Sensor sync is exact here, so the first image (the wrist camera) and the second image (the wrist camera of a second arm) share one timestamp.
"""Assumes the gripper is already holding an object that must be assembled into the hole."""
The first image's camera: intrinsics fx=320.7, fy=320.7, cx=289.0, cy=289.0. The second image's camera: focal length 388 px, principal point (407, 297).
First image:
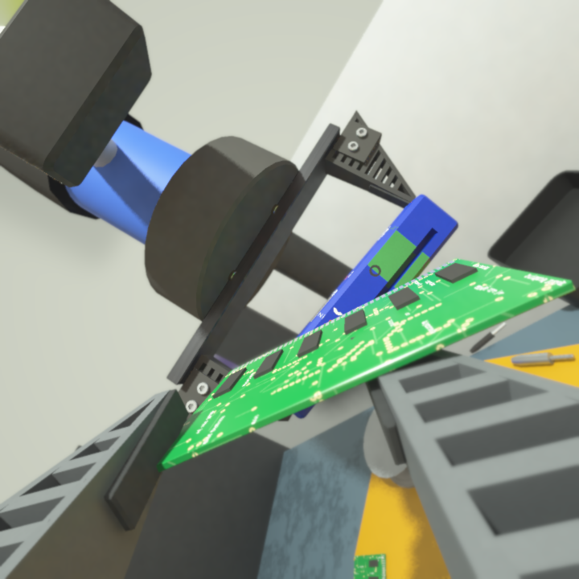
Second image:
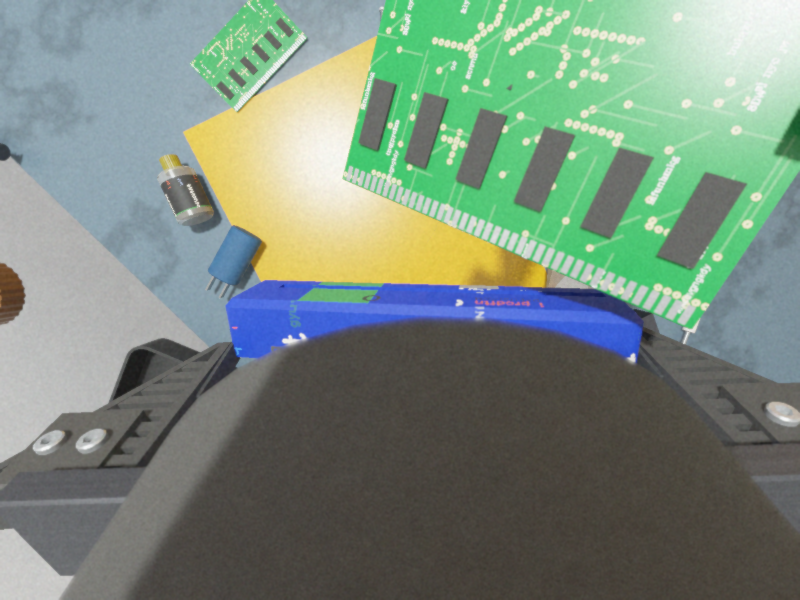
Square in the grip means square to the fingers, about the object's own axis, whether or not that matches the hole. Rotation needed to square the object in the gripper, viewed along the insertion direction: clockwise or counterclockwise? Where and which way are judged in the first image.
Clockwise
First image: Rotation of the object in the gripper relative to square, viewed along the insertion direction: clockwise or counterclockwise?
Counterclockwise
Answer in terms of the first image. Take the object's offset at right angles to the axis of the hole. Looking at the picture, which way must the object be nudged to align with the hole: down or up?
Up
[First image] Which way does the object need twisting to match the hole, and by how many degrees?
Counterclockwise, 21°
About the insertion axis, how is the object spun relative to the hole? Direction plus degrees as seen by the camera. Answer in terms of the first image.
CW 21°
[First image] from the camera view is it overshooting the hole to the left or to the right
to the left
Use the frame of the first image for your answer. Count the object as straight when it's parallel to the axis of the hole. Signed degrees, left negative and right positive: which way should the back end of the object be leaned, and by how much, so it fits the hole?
+12°
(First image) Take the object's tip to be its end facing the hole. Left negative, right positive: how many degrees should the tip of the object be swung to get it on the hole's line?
-12°
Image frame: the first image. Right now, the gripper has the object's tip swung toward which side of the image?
Right
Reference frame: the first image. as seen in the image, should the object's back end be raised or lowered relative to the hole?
it should be raised.
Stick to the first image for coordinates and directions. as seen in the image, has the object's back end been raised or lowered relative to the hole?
it's been lowered.
